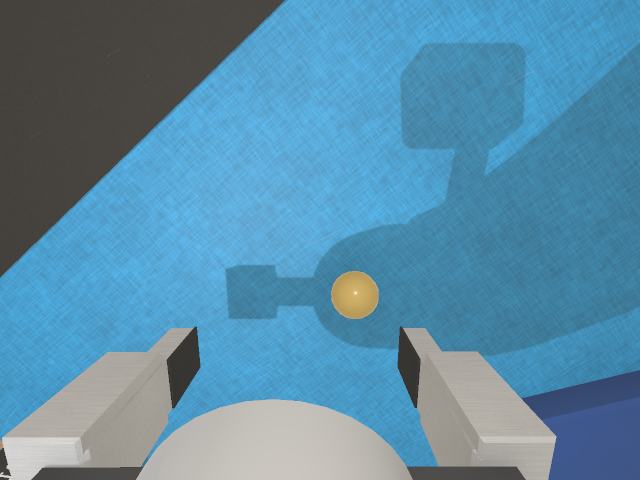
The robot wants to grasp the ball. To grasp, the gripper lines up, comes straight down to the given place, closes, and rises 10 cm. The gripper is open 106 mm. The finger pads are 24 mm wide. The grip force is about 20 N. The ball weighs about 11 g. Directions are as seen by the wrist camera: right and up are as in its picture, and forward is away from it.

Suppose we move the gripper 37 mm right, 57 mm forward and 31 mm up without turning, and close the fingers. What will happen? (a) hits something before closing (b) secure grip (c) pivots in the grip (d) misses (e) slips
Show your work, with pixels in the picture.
Open fingertips: (282, 275) and (427, 275)
Their height above the table: 3 mm
Way in: clear.
The fingers overlap it by 30 mm from their tips.
Width at the pads: 32 mm
Once gripped, the pads press on it head-on.
Weight: about 11 g
Center of mass: (354, 294), 7 mm horizontally from the middle of where it's gripped
The pads can hold that.
Answer: b

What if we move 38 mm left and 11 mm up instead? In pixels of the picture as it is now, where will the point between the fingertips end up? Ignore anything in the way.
(228, 325)

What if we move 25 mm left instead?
(252, 346)

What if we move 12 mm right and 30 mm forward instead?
(321, 329)

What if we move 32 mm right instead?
(359, 346)
